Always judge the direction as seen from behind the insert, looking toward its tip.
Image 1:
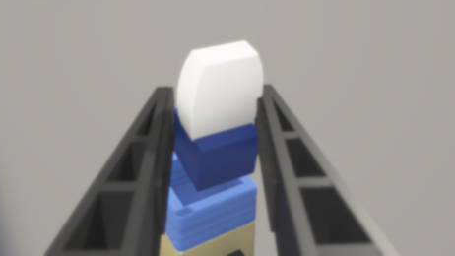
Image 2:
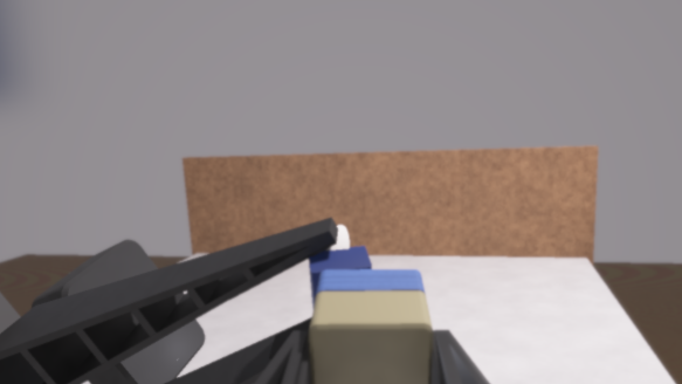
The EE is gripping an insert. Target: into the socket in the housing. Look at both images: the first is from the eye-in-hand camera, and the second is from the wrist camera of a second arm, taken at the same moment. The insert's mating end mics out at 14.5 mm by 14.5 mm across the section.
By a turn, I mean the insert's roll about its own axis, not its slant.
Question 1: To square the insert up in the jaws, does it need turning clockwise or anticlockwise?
clockwise
